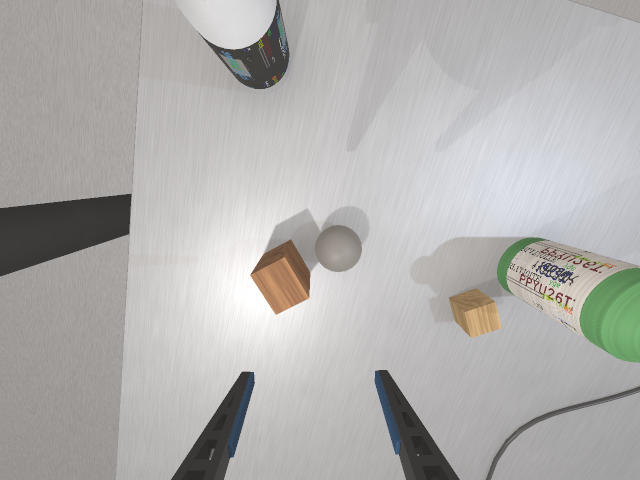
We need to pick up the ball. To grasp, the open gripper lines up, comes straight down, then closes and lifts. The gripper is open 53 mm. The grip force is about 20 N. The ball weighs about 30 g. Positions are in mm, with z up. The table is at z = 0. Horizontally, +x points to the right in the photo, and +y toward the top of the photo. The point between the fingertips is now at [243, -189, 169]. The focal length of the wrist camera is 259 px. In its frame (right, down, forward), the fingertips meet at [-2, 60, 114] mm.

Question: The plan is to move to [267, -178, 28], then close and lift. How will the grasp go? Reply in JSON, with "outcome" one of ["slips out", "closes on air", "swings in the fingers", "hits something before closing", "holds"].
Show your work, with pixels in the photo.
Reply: Open fingertips: [311, 255] and [366, 254]
Their height above the table: 28 mm
Way in: clear.
The fingers overlap it by 18 mm from their tips.
Width at the pads: 43 mm
Once gripped, the pads press on it about 15° from head-on.
Weight: about 30 g
Center of mass: [338, 248], 5 mm horizontally from the middle of where it's gripped
The pads can hold that.
Answer: {"outcome": "holds"}
